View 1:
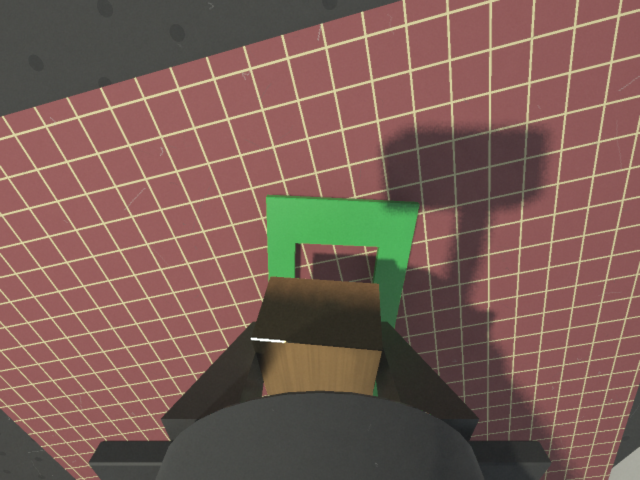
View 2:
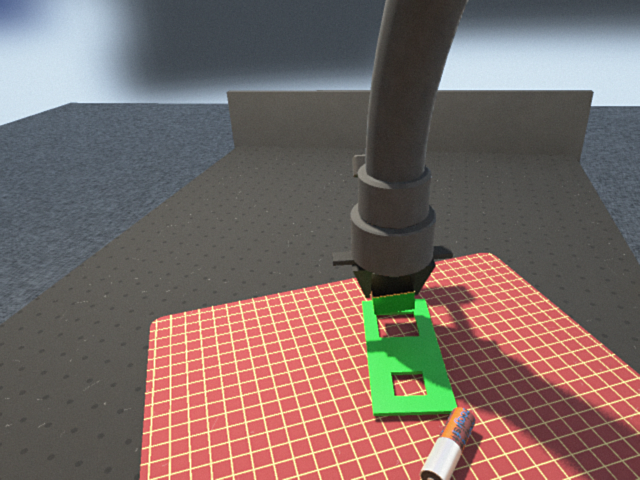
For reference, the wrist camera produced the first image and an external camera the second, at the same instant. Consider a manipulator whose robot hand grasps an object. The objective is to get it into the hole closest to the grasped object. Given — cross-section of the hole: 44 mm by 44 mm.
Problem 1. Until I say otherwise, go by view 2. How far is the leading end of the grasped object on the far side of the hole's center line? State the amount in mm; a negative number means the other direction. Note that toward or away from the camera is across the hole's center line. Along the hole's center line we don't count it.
4

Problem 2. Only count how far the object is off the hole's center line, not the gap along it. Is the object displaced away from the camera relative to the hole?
Yes

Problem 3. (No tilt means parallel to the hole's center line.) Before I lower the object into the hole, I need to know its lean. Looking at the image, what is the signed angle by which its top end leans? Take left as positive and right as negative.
3°

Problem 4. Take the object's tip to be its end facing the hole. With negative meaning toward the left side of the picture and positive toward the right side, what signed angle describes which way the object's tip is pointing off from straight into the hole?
+3°

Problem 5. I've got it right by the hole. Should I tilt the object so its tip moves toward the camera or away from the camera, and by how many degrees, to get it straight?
Tip toward the camera, 15°

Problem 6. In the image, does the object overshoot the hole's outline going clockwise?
No.

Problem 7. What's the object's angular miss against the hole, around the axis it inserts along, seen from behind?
3 degrees counterclockwise

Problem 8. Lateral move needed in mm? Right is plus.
7 mm

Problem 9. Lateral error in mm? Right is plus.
-7 mm

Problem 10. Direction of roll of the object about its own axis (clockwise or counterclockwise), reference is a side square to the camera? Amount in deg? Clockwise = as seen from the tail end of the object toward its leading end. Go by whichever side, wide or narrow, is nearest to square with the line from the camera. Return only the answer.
counterclockwise, 6°
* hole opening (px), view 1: (334, 280)
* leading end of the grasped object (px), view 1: (324, 312)
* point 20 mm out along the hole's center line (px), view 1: (335, 303)
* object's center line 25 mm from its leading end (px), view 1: (317, 367)
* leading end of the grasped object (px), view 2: (391, 296)
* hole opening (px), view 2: (397, 323)
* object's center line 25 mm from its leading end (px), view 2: (390, 281)
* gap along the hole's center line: 33 mm
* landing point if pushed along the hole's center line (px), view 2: (390, 321)
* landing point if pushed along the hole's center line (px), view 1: (323, 272)

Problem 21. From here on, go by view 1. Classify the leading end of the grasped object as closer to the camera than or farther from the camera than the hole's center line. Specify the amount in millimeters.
closer, 6 mm
